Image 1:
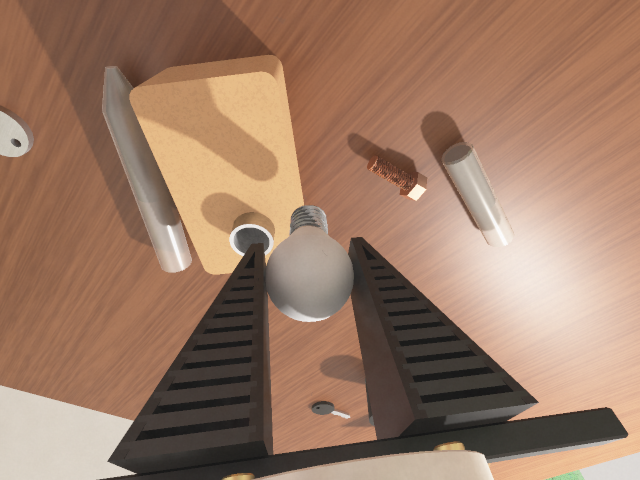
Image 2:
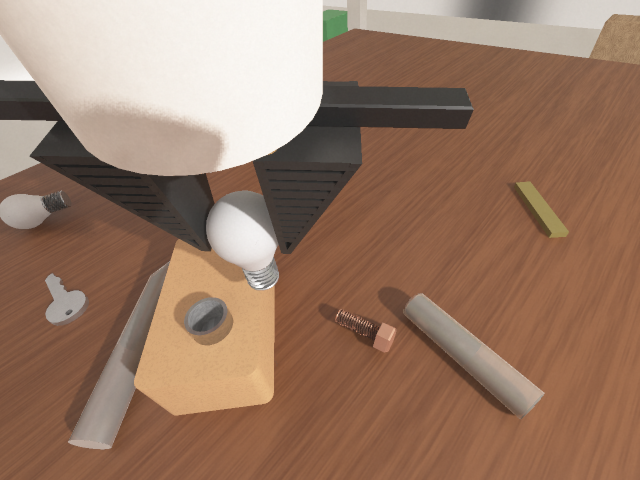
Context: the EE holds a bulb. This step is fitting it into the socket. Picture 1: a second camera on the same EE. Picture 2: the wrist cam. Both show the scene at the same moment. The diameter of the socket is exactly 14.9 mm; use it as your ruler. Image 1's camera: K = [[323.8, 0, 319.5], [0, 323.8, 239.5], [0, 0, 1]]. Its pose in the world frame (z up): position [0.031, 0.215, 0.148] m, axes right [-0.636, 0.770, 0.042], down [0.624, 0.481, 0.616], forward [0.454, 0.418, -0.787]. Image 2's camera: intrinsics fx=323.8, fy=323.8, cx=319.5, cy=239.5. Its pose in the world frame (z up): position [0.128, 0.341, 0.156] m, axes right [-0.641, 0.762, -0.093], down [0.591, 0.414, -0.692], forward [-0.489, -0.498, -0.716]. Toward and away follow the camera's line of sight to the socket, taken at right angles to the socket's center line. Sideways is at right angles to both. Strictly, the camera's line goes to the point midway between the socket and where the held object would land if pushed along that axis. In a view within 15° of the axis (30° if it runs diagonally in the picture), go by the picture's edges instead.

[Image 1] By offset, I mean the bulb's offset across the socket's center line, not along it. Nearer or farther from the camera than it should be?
nearer
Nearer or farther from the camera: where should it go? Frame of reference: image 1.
farther
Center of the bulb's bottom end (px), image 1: (308, 219)
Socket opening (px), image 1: (251, 241)
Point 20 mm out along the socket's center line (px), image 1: (244, 275)
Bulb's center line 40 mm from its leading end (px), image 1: (310, 300)
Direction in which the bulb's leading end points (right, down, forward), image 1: [-0.04, -0.62, 0.78]
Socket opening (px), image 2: (205, 315)
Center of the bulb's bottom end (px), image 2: (263, 278)
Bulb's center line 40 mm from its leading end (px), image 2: (237, 208)
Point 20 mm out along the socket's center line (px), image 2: (187, 287)
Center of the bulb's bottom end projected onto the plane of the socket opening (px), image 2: (266, 285)
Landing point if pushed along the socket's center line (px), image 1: (308, 211)
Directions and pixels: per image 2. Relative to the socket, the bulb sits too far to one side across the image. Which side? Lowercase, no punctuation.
right
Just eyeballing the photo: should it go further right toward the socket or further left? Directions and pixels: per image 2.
It should go further left.
